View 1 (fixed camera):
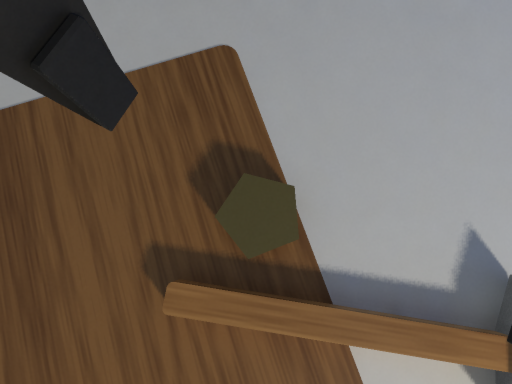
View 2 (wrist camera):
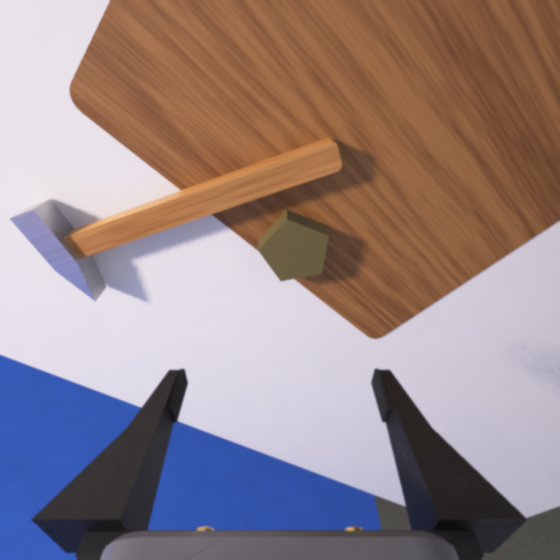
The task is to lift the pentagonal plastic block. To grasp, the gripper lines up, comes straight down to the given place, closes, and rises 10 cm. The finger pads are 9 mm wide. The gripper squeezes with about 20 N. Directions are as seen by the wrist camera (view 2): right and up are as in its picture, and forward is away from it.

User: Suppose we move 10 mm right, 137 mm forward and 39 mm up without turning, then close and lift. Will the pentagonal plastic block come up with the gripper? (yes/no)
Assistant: no

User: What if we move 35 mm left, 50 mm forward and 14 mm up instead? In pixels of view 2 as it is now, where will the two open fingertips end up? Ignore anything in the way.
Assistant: (150, 325) and (285, 325)

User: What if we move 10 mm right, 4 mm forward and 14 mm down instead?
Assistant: (212, 405) and (392, 405)
